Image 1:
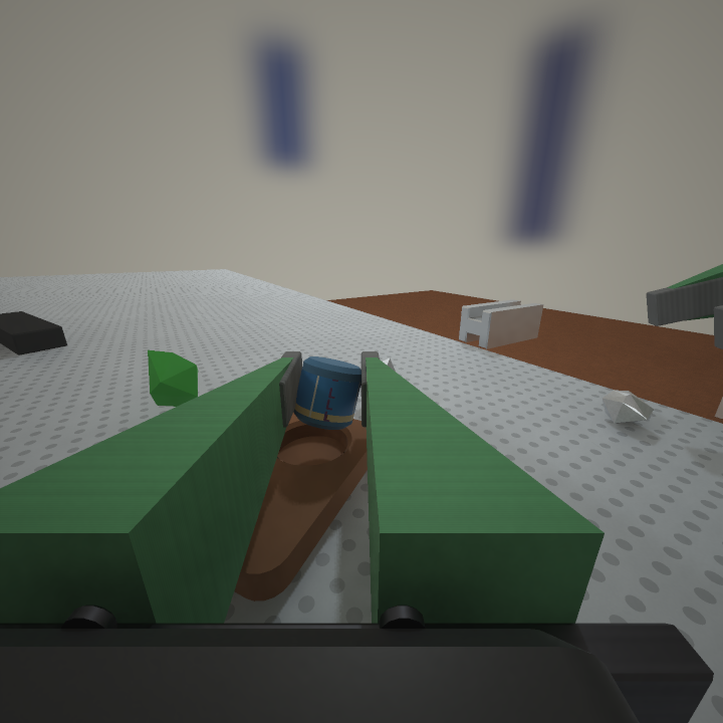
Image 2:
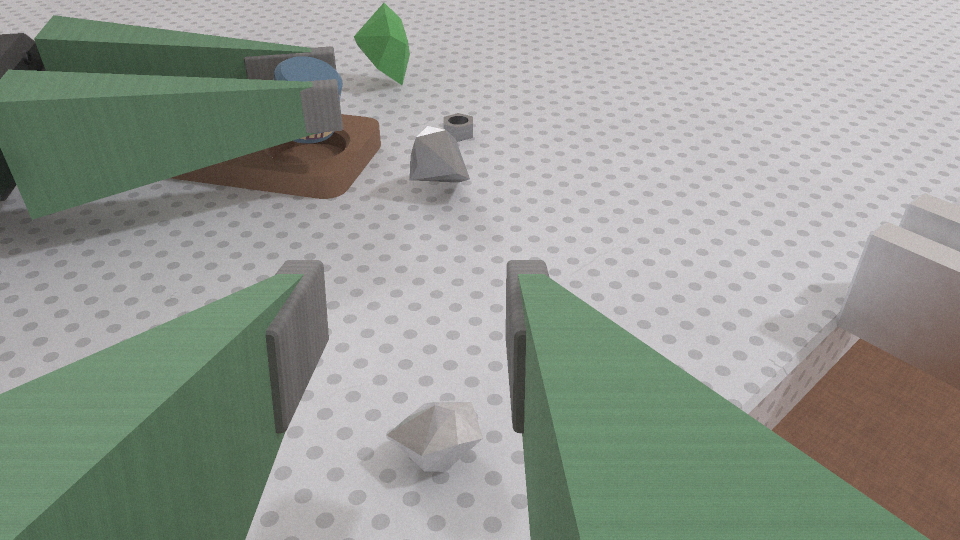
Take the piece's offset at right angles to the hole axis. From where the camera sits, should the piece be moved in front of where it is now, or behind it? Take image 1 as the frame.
behind
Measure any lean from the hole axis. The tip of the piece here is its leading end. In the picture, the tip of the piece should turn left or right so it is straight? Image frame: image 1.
right
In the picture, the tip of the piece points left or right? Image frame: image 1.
left
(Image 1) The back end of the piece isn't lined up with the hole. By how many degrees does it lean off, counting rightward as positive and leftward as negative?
+15°
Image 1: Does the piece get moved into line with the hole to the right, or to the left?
left
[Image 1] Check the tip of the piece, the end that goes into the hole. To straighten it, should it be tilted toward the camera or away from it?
Away from it
